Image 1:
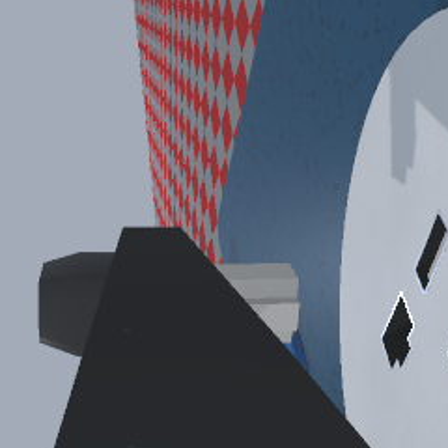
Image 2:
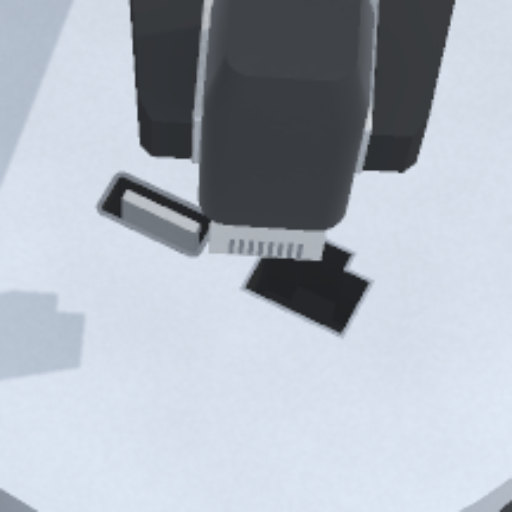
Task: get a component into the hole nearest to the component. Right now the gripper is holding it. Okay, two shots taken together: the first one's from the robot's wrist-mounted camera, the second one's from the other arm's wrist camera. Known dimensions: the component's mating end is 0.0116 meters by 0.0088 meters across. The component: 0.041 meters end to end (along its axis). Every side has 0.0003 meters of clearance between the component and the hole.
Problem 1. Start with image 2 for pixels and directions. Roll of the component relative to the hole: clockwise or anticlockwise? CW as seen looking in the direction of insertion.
Anticlockwise
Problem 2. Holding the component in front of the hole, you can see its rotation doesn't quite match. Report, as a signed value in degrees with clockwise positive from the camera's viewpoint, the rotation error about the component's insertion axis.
-23 degrees
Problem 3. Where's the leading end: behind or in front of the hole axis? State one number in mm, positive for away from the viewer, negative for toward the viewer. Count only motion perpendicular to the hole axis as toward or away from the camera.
-3
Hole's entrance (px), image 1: (396, 332)
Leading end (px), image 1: (291, 302)
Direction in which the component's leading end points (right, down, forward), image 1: [1.00, 0.01, 0.00]
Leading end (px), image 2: (266, 229)
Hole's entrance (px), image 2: (306, 285)
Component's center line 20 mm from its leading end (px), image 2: (278, 138)
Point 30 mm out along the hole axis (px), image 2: (329, 164)
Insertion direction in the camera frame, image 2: [0.09, 0.33, 0.94]
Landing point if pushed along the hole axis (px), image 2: (256, 301)
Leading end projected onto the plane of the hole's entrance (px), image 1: (396, 298)
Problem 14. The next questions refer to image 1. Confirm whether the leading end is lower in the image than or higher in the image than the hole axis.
Higher
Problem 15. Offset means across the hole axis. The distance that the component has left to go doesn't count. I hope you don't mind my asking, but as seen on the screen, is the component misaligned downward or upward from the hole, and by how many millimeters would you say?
Upward, 6 mm
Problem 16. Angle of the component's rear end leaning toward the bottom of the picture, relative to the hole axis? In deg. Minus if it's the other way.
0
